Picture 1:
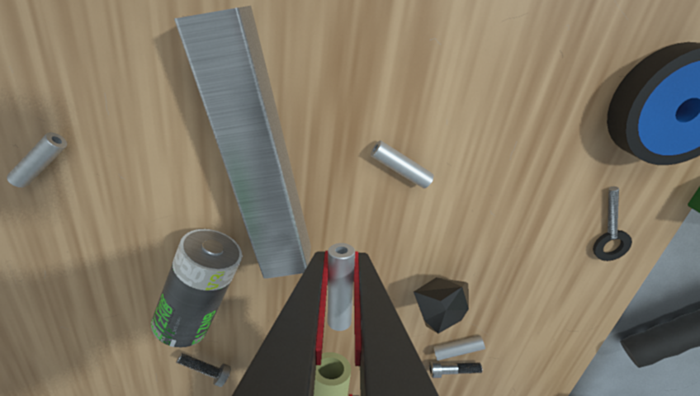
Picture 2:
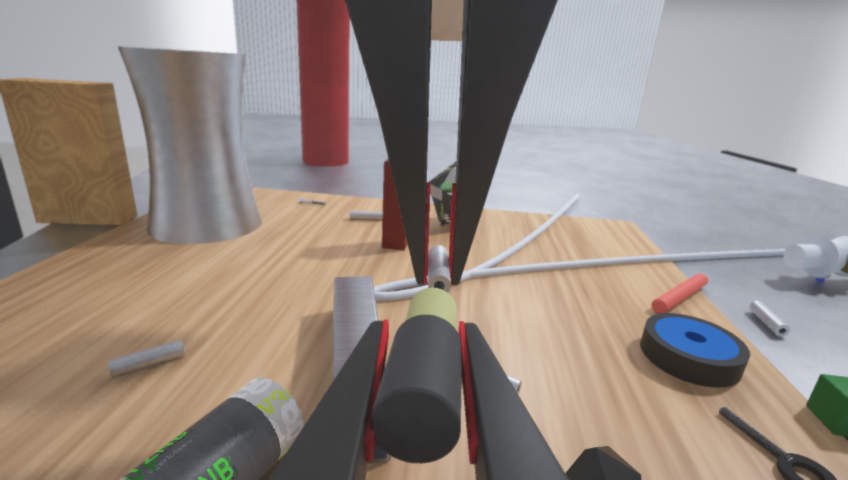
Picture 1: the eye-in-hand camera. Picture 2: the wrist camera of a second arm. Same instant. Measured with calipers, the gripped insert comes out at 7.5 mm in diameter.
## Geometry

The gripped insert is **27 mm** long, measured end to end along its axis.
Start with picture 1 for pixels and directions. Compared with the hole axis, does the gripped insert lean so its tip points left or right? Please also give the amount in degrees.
Right, 3.8 degrees

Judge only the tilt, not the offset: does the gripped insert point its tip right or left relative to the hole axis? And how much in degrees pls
Right, 3.8 degrees

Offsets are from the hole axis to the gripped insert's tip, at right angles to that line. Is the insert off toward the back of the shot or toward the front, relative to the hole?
Toward the back

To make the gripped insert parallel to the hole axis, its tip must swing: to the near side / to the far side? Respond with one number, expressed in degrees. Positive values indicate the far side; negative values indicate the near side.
-3.7

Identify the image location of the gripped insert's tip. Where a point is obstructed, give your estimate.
(339, 321)

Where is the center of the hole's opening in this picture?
(331, 368)

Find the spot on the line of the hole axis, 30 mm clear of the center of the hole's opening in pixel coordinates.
(339, 295)

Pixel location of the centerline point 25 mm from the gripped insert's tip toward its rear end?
(341, 256)

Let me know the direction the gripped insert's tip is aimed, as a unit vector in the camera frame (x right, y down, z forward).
[-0.04, 0.89, 0.46]

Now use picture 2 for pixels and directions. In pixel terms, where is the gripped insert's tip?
(439, 285)

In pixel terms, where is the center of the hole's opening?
(432, 309)

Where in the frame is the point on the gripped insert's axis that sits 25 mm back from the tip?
(438, 256)

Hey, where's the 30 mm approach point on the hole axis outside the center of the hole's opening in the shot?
(438, 271)

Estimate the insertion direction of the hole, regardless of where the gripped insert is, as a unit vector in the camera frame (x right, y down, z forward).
[-0.08, 0.29, -0.95]

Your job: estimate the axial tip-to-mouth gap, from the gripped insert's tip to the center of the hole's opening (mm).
19.3 mm

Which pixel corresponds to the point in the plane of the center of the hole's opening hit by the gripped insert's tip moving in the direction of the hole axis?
(435, 312)

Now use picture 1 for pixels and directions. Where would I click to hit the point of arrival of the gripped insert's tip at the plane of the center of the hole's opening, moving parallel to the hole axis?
(333, 366)

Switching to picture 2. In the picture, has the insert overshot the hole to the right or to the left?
It has overshot to the right.

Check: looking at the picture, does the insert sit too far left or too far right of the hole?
Too far right

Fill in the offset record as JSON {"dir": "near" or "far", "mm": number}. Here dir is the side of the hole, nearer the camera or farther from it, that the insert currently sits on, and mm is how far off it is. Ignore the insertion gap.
{"dir": "far", "mm": 0.7}
